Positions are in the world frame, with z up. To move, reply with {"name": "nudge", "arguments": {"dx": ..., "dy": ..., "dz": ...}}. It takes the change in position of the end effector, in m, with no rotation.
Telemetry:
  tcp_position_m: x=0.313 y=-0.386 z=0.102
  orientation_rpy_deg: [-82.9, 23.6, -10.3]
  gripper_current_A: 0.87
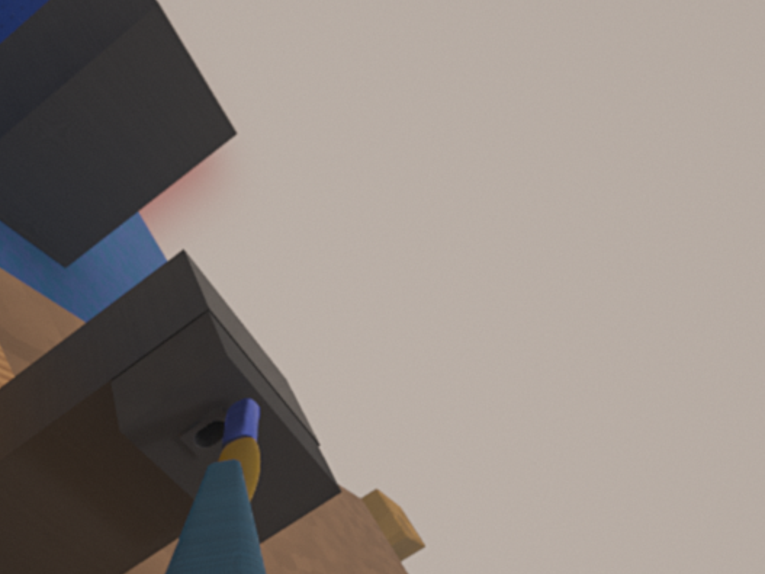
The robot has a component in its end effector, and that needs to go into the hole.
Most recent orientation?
[-82.9, 23.6, -10.3]
